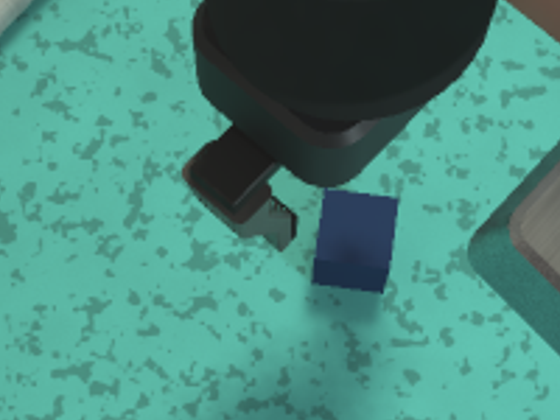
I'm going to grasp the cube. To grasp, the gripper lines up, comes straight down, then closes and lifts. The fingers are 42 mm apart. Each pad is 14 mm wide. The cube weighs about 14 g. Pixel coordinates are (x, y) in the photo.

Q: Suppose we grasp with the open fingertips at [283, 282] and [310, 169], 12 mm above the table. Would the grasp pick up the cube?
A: No.
